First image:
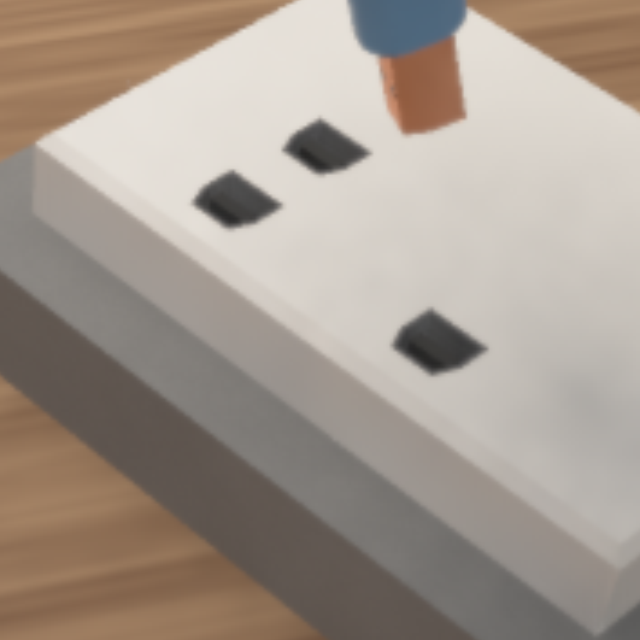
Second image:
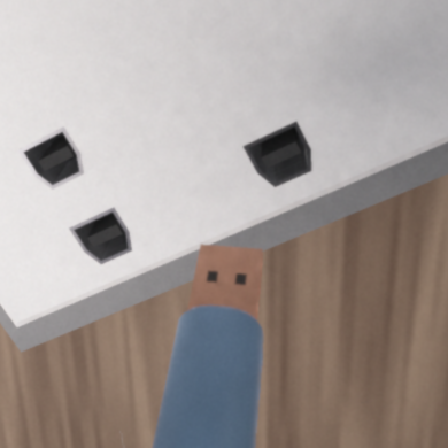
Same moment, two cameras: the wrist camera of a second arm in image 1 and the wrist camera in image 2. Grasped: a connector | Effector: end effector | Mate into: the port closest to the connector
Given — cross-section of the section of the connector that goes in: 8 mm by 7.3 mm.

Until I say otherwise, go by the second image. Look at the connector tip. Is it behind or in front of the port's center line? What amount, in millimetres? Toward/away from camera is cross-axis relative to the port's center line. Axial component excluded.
3.6 mm behind
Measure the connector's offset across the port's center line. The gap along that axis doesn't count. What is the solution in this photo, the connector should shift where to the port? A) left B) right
B
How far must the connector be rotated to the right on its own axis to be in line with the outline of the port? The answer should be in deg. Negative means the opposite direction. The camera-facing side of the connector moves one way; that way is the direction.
-28
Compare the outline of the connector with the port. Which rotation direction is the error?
Clockwise
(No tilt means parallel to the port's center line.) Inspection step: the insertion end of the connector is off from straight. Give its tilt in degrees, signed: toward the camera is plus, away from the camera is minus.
16°
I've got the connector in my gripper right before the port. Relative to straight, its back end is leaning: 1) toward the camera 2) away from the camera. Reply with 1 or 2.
2
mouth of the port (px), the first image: (435, 344)
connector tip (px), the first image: (424, 112)
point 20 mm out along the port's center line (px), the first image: (463, 217)
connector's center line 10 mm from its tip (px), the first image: (412, 40)
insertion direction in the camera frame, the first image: [-0.05, 0.60, 0.80]
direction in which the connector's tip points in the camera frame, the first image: [0.24, 0.58, 0.78]
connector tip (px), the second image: (231, 264)
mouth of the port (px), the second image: (281, 156)
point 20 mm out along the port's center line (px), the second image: (286, 207)
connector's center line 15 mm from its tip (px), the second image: (218, 358)
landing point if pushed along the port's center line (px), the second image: (237, 176)
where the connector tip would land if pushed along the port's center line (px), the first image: (386, 310)
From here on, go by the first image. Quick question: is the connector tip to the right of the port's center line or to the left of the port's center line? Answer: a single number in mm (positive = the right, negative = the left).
-6.8
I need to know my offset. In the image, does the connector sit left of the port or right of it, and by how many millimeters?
Left of it, 6.8 mm
